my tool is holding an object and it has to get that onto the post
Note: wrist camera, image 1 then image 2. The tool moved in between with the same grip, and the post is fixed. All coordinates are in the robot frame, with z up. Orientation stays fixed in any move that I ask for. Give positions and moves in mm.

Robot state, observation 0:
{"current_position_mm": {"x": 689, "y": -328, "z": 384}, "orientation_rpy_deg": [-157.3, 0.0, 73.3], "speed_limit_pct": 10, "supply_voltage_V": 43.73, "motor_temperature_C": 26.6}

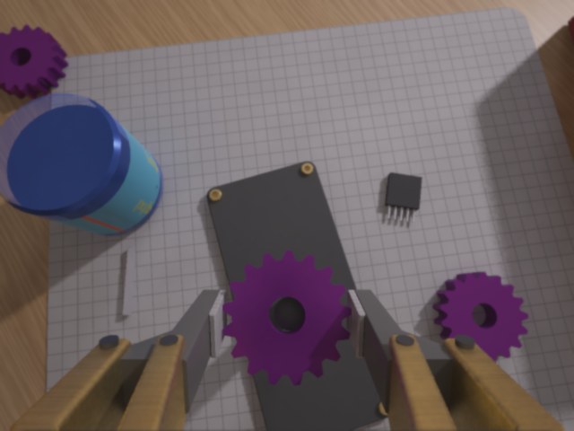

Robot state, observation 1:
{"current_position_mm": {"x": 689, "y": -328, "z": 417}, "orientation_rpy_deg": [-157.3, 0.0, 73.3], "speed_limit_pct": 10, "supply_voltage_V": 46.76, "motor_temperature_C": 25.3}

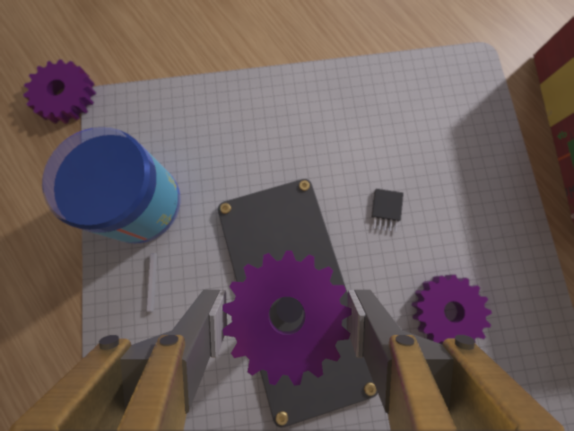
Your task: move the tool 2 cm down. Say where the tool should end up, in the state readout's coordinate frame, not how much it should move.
{"x": 689, "y": -328, "z": 397}
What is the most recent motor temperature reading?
25.3 C
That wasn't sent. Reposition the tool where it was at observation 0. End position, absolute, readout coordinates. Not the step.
{"x": 689, "y": -328, "z": 384}
